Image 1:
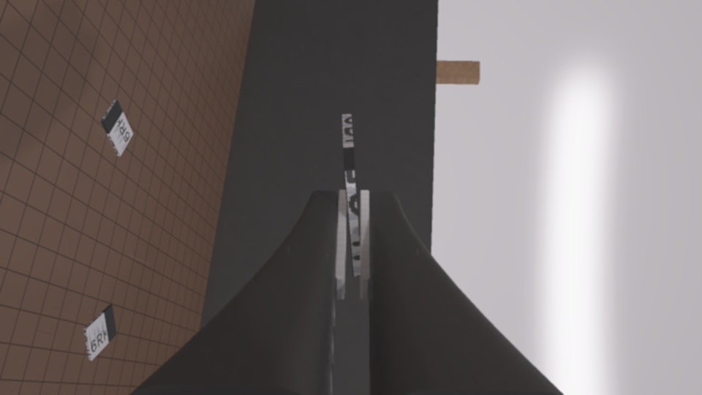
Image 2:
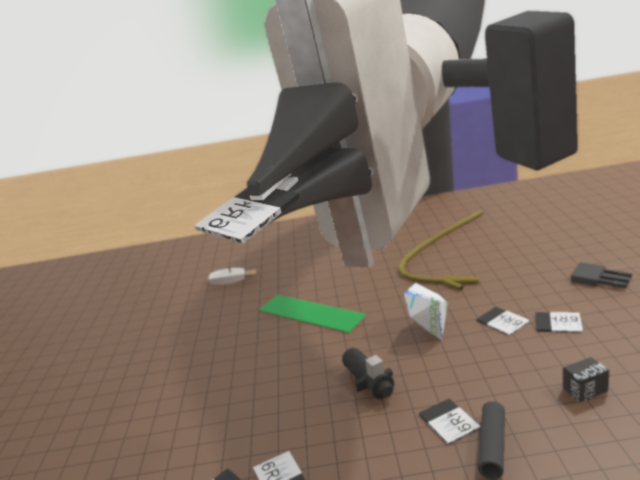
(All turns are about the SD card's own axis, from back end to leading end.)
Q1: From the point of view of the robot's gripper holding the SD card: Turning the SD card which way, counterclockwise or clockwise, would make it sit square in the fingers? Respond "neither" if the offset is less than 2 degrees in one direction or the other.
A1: Clockwise
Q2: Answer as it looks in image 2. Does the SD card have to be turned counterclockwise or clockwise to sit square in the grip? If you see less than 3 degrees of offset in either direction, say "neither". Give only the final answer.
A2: Counterclockwise
